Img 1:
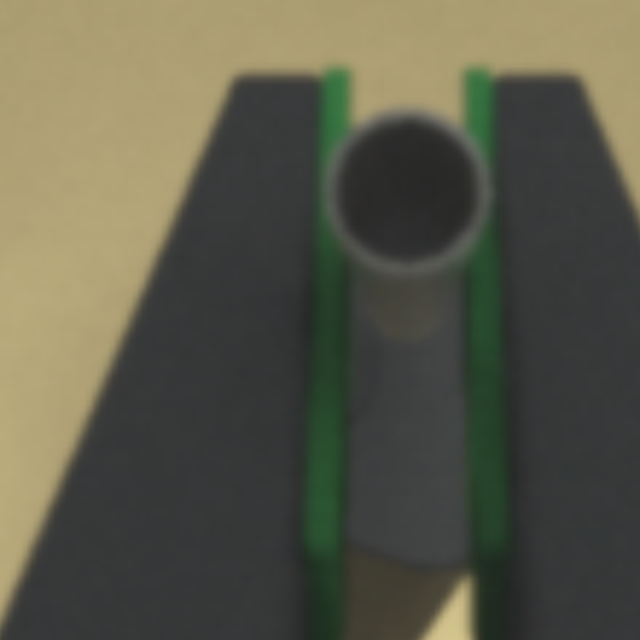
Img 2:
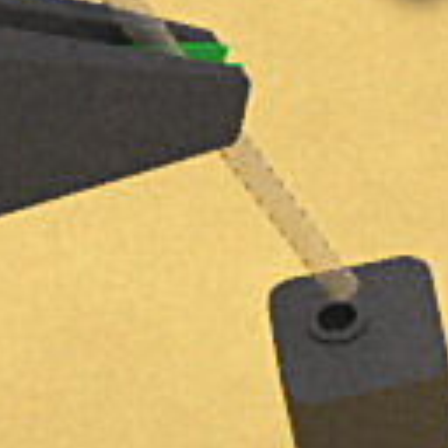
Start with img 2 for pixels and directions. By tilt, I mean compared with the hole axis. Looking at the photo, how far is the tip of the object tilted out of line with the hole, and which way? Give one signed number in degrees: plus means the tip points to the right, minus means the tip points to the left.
19°
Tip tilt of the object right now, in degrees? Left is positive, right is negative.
-19°
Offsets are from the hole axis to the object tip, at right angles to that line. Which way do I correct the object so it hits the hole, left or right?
left
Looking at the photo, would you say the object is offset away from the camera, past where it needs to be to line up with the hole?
No
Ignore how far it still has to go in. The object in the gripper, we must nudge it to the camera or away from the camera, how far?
Away from the camera, 5 mm.
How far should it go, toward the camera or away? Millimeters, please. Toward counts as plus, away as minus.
-5 mm
